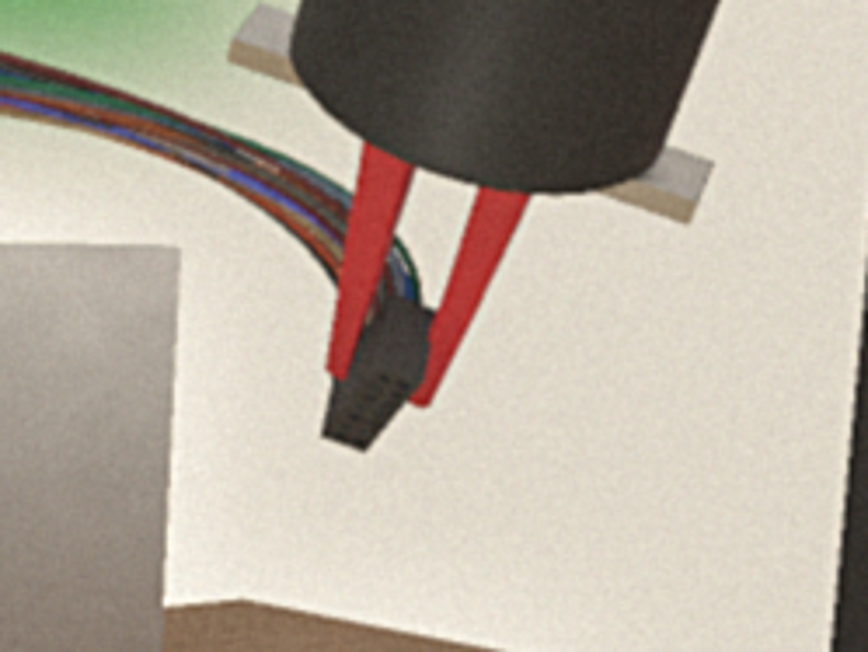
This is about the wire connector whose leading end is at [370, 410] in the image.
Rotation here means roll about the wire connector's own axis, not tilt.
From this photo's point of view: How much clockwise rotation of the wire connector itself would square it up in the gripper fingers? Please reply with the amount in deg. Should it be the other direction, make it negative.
-14
